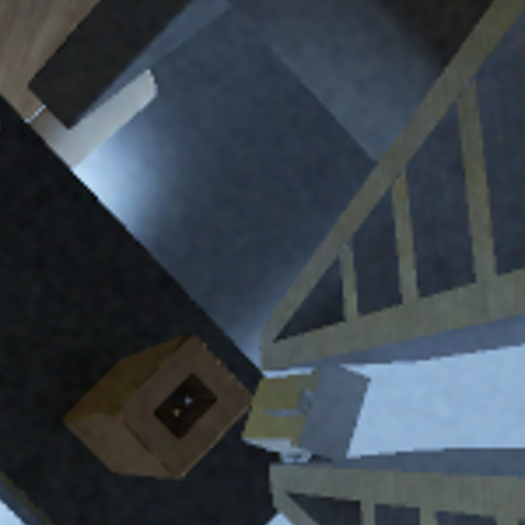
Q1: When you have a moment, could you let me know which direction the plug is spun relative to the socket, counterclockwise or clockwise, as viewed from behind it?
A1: Counterclockwise

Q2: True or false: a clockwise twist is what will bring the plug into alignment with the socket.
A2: True

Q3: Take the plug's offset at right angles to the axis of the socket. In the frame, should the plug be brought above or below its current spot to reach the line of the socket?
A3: Above

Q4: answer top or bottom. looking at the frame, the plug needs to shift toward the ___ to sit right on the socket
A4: top

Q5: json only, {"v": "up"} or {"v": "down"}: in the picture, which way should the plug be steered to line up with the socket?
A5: {"v": "up"}

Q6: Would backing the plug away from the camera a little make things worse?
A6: Yes

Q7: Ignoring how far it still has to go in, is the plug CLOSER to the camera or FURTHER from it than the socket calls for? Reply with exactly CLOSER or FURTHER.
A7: FURTHER

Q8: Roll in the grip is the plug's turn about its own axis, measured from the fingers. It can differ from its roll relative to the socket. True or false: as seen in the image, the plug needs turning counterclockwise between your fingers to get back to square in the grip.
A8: True
